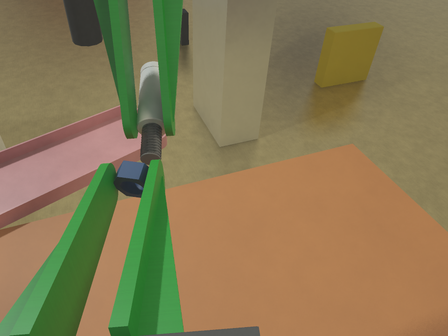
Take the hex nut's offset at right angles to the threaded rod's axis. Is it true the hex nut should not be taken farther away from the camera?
No

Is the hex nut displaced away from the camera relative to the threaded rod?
No

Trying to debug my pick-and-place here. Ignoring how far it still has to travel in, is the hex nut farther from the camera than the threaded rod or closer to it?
Closer

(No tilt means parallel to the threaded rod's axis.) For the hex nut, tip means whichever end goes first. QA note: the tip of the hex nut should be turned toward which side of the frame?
Left

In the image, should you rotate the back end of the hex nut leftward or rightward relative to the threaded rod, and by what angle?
Rightward, 13°

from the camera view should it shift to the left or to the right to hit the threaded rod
to the right

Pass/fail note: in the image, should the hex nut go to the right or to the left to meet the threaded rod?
To the right

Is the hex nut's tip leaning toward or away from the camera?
It's leaning toward the camera.

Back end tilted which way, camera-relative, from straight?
Away from the camera.
